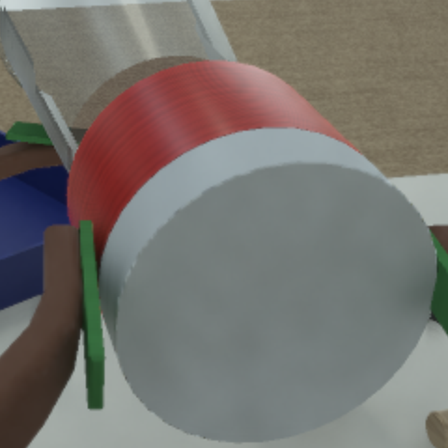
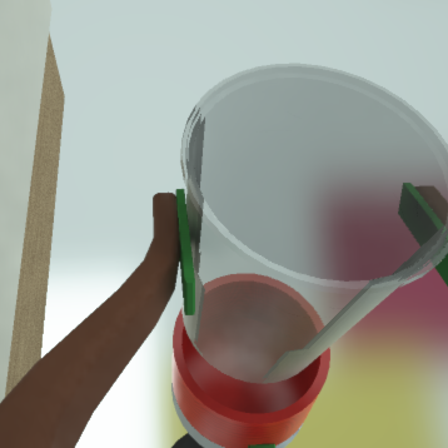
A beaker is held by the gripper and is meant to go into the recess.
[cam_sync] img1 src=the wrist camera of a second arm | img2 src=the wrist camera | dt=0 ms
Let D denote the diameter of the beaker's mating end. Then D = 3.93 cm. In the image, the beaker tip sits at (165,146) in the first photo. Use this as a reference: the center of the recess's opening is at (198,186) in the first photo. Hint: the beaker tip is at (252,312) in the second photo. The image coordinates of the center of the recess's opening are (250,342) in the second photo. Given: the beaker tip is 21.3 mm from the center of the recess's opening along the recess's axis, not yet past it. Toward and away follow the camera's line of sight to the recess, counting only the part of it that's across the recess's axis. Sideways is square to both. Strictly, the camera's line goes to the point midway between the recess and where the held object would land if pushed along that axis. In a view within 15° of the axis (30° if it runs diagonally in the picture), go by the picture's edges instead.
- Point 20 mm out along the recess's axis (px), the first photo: (168,140)
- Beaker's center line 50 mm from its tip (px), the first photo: (113,42)
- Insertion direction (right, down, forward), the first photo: [0.14, 0.43, -0.89]
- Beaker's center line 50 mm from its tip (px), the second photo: (299,211)
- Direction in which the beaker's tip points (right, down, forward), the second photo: [-0.08, 0.63, 0.77]
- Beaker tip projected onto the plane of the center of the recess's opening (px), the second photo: (245,343)
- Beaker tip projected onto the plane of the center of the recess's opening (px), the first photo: (196,195)
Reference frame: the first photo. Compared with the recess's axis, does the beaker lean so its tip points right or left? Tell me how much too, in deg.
Left, 3°
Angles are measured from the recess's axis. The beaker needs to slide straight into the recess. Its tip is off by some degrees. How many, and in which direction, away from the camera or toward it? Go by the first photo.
5 degrees, away from the camera.
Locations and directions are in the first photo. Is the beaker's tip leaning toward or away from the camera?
It's leaning away from the camera.
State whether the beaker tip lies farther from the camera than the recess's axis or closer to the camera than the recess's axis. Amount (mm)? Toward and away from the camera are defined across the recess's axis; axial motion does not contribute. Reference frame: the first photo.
Farther, 1.3 mm
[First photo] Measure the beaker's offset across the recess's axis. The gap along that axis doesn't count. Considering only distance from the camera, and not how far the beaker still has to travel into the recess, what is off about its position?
It is too far from the camera
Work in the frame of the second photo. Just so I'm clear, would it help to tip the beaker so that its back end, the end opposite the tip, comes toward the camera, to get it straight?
Yes
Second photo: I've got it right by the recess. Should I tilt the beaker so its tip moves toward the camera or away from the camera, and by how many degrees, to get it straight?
Tip away from the camera, 2°
